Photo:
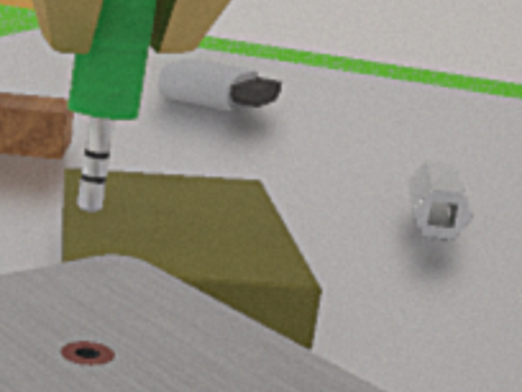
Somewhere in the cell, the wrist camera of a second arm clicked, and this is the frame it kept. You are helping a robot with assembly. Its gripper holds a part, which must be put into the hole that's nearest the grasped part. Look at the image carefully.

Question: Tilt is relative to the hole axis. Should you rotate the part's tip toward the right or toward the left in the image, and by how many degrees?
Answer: Toward the right, 4°
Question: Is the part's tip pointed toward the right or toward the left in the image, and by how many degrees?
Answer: Toward the left, 4°
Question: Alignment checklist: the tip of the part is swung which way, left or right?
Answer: left
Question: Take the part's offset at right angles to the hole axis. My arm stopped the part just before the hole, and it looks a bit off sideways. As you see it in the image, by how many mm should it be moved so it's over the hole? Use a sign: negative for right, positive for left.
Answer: -1.4 mm
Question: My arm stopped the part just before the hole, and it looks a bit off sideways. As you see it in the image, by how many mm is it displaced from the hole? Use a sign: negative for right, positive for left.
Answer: +1.4 mm
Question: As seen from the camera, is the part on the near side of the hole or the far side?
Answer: far
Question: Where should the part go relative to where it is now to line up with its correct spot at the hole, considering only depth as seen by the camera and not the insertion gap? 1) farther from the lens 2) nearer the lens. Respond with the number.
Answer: 2
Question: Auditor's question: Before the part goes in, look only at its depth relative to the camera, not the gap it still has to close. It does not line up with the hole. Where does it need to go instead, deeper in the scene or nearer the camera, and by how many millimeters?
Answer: Nearer the camera, 5.8 mm
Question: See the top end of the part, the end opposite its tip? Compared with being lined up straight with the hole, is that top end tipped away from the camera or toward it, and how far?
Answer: Away from the camera, 3 degrees.
